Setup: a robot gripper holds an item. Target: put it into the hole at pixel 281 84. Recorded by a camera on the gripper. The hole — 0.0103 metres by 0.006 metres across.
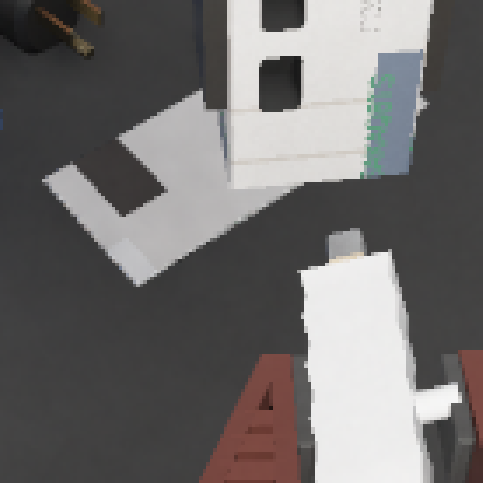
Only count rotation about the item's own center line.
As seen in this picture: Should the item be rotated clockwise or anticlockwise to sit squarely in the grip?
Clockwise
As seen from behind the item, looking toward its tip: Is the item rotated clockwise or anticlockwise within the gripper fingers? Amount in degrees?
16° anticlockwise
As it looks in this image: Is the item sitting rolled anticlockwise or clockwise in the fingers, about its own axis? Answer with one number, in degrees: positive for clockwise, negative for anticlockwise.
-16
